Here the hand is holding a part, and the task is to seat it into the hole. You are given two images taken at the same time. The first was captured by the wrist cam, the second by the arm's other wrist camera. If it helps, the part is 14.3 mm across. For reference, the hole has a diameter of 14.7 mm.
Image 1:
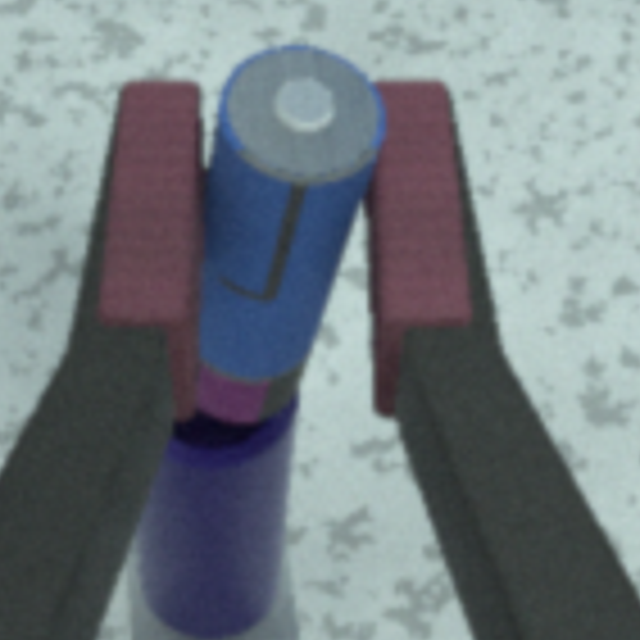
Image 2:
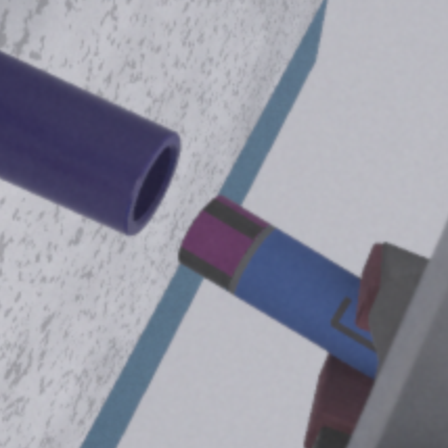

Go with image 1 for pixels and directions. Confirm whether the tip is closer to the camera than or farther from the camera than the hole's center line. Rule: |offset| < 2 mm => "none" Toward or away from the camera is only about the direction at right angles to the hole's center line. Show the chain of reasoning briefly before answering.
Image 1: tip at [239, 365], hole at [212, 391]
Image 2: tip at [199, 228], hole at [155, 185]
Let g be the gap along the axis, d the offset away from image 1's camera, and s the offset to the right in image 1
s ≈ 3.0 mm
In image 1 it looks 3.1 mm out along the axis: 0.51 g + 0.86 d - 0.01 s = 3.1
In image 2 it looks 9.8 mm out along the axis: 0.97 g + 0.23 d + 0.07 s = 9.8
Solving: g = 10.5 mm, d = -2.6 mm
Answer: Closer
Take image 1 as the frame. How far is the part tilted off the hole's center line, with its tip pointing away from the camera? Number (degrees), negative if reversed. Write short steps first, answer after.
If it were straight, the part would be seen about 32° from end-on
It's seen about 26° from end-on
Its back end leans 32 - 26 = 6° closer to the camera, so its tip points farther from the camera
Answer: 6
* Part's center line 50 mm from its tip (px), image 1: [303, 109]
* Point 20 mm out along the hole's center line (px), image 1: [214, 297]
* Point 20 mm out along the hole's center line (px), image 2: [258, 232]
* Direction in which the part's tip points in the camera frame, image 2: [-0.86, -0.52, -0.01]
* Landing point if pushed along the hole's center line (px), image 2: [144, 202]
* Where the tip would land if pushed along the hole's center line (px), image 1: [237, 411]
